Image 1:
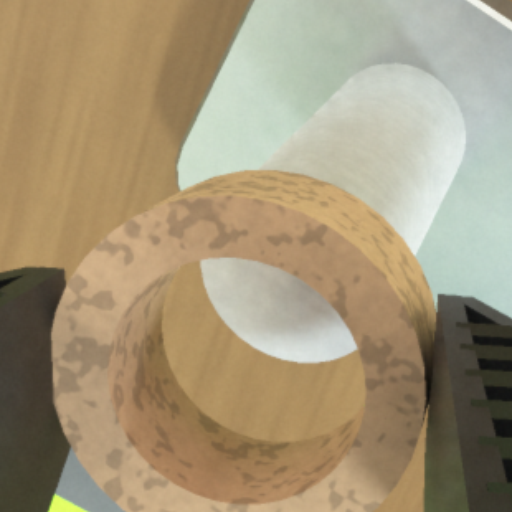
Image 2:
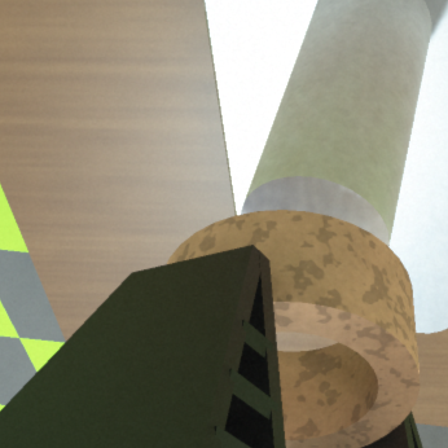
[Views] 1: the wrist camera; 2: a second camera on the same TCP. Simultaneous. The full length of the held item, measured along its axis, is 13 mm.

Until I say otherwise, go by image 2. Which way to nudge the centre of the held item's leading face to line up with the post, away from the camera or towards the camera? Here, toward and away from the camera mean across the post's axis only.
Towards
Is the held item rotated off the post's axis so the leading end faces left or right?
Left
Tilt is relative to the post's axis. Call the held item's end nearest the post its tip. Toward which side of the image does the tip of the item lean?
Left
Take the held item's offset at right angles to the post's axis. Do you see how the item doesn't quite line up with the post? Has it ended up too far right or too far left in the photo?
It's ended up too far left.
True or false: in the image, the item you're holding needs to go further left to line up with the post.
False
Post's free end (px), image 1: (295,274)
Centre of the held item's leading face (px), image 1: (274,336)
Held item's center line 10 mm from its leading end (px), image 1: (244,374)
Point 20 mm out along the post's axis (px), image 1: (221,378)
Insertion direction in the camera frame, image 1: [0.14, -0.46, 0.87]
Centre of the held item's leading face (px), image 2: (290,299)
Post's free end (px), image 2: (315,234)
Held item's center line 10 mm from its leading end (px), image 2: (287,370)
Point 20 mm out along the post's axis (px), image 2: (277,369)
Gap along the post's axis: 9.2 mm
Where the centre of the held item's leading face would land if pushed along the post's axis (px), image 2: (306,241)
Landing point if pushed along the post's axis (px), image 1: (303,292)
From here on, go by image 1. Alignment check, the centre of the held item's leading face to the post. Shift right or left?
Left
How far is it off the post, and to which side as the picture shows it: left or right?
0.6 mm to the right
